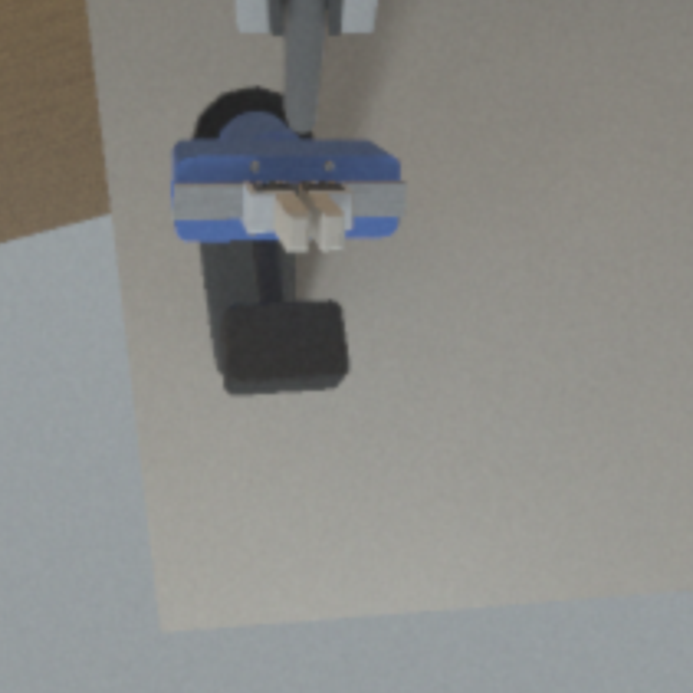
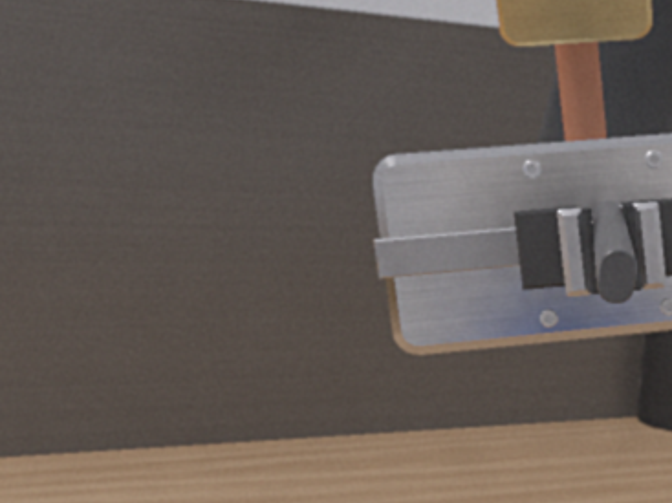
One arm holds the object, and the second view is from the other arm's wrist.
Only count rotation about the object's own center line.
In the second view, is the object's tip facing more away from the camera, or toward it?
toward

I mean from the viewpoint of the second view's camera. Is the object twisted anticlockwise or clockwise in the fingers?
clockwise

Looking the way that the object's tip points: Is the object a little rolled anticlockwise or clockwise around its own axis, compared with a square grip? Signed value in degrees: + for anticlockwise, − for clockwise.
13.4

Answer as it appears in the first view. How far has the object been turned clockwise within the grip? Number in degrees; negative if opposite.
-13.4

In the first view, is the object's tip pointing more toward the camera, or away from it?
away
